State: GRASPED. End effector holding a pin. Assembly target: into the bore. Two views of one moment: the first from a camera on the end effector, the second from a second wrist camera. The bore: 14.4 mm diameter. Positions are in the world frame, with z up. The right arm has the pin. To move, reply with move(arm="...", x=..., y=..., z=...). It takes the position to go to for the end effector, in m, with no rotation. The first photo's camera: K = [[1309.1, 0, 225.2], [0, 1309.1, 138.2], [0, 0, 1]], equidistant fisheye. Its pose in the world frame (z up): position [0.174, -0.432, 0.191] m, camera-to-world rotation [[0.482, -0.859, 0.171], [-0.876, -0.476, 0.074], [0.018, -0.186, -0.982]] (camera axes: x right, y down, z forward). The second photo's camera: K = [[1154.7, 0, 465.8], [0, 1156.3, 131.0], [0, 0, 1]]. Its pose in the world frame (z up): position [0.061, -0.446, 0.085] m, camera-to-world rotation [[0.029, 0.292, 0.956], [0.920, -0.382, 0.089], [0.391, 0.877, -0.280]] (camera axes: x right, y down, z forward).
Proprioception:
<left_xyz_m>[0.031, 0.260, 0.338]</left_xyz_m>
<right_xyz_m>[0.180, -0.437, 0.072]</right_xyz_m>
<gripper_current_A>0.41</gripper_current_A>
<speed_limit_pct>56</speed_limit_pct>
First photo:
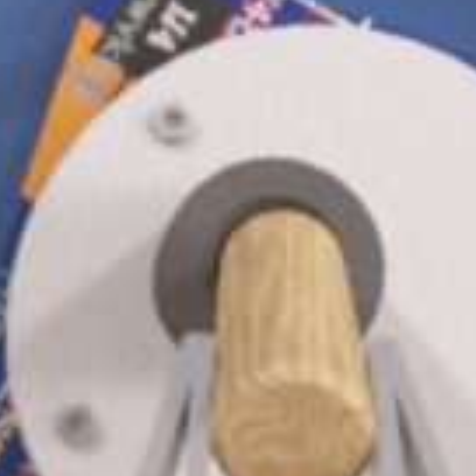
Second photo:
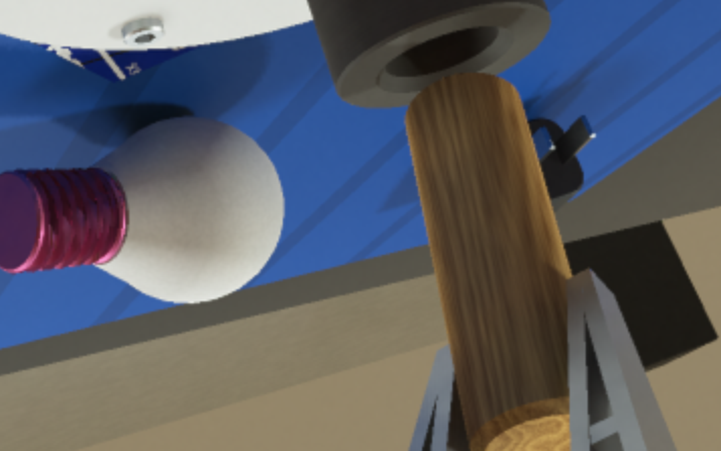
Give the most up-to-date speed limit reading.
56%

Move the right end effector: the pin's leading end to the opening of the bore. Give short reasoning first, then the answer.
Now at [0.180, -0.437, 0.072]
Move by [0.000, 0.000, -0.006]
x: 0.180 + 0.000 = 0.180
y: -0.437 + 0.000 = -0.437
z: 0.072 - 0.006 = 0.066
Final answer: move(arm="right", x=0.180, y=-0.437, z=0.066)
